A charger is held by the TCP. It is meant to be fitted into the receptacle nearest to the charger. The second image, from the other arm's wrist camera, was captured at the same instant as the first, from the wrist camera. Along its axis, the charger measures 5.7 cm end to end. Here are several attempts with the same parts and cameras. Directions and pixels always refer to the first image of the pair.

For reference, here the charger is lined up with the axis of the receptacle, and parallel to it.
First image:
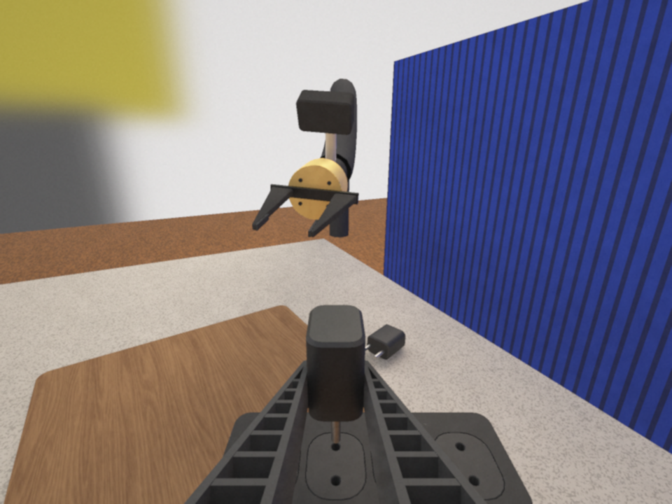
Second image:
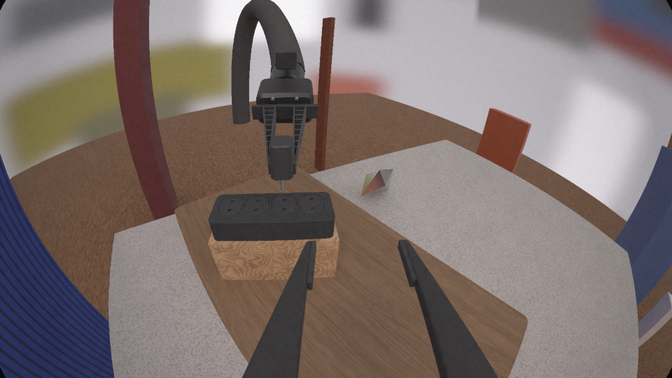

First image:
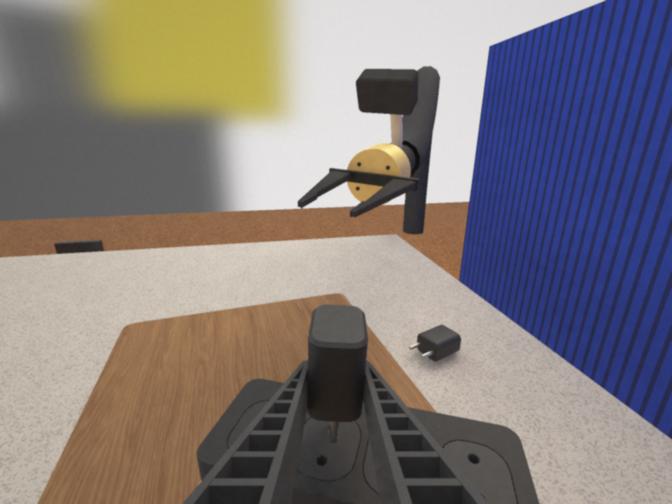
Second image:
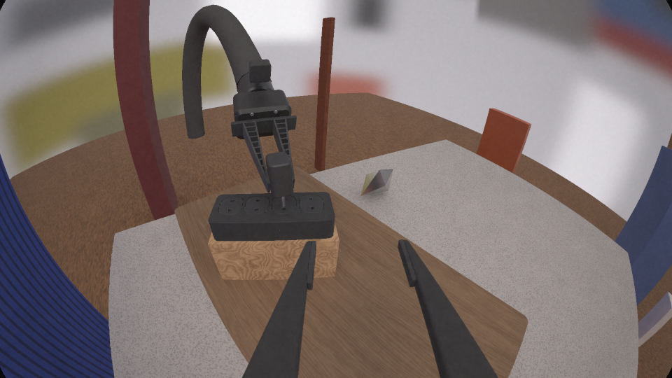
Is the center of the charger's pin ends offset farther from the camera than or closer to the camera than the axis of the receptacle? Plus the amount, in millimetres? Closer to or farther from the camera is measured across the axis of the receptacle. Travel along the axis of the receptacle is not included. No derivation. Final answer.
Farther, 4.3 mm

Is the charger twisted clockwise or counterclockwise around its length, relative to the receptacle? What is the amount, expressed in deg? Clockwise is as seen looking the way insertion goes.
Counterclockwise, 13.9°

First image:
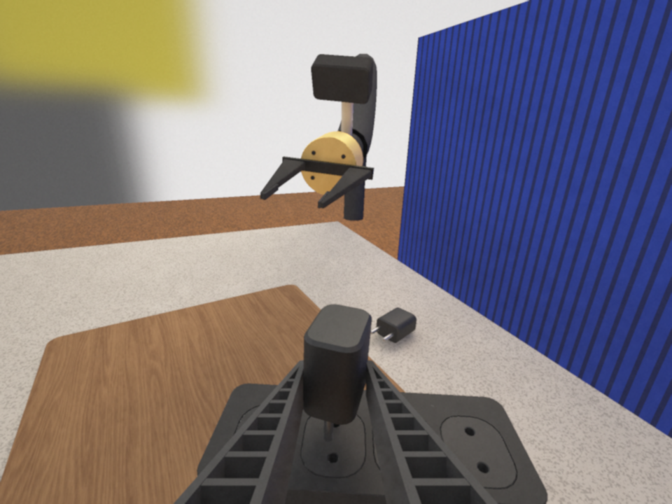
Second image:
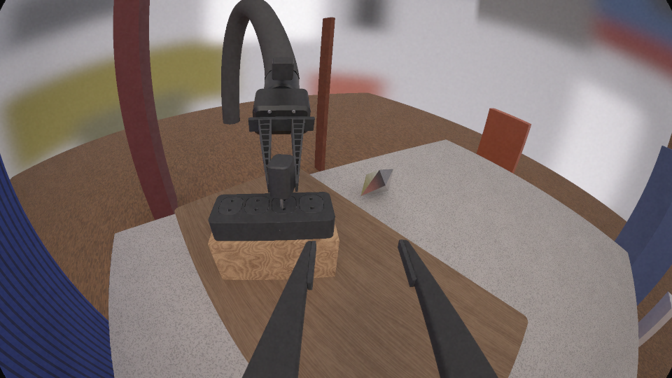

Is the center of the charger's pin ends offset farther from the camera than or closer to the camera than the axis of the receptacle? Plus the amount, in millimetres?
Farther, 5.2 mm

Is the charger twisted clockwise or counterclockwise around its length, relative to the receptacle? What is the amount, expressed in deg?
Clockwise, 13.5°

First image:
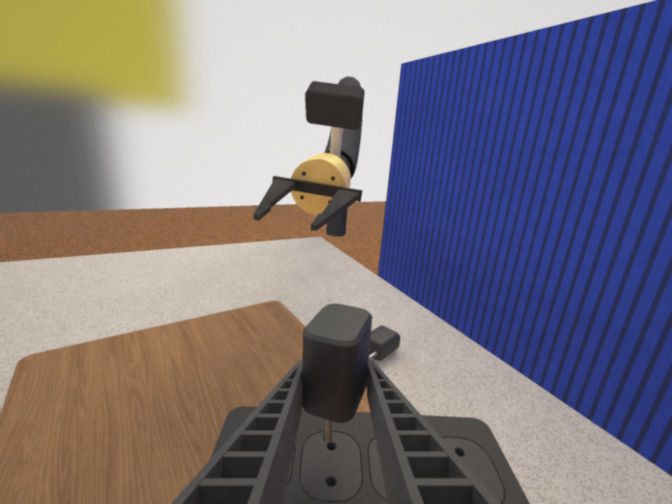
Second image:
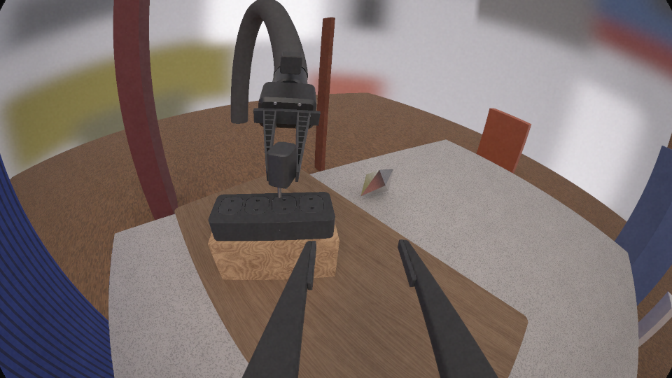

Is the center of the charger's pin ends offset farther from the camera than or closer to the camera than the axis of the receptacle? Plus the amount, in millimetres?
Farther, 4.3 mm

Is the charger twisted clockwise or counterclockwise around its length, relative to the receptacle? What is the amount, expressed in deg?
Clockwise, 20.0°

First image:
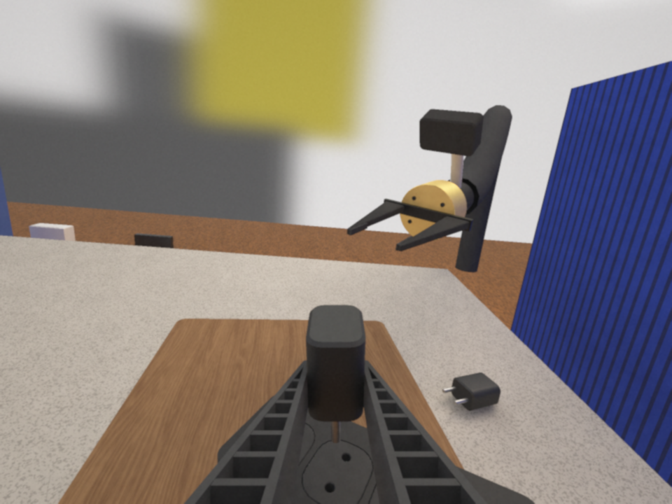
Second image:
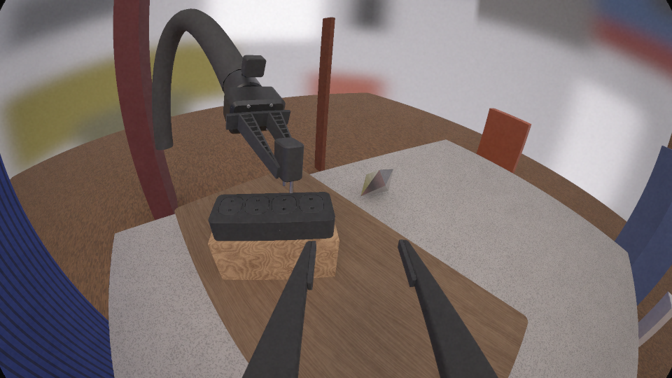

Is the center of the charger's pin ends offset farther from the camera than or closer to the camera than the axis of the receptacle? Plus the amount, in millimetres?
Farther, 4.8 mm

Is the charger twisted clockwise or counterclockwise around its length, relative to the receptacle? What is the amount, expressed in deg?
Counterclockwise, 25.8°
